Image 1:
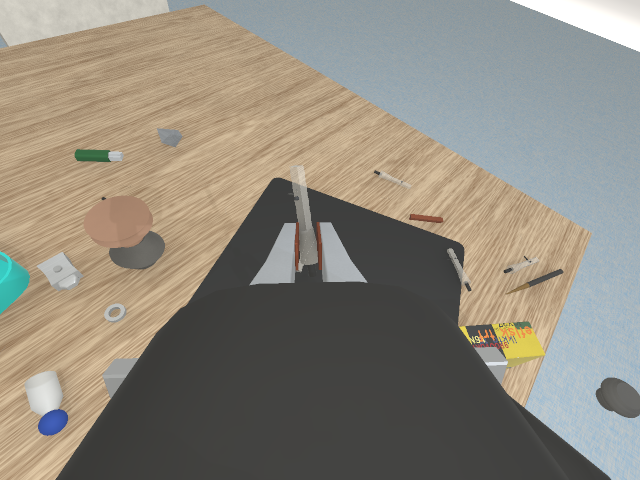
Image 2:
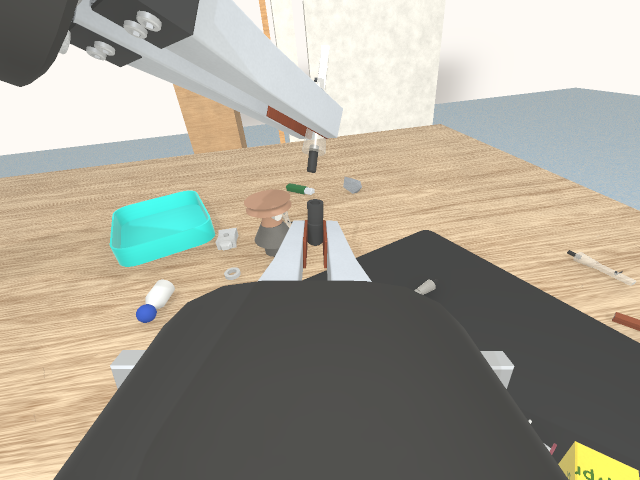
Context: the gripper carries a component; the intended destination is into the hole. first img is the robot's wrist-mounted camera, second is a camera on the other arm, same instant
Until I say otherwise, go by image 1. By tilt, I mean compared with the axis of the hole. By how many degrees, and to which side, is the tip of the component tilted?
24° to the right
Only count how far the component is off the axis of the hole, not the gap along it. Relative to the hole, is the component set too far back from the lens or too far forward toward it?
Too far forward toward the lens, 1.0 mm.
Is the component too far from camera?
No
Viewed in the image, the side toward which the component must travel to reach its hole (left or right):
Right
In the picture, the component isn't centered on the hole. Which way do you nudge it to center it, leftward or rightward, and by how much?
Rightward, 2.0 mm
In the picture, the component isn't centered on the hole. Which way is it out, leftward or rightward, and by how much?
Leftward, 2.0 mm
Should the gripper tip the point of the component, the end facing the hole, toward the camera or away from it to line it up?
Away from it
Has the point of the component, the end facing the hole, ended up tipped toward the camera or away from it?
Toward the camera
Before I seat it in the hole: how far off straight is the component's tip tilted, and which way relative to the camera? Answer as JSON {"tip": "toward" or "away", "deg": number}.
{"tip": "toward", "deg": 25}
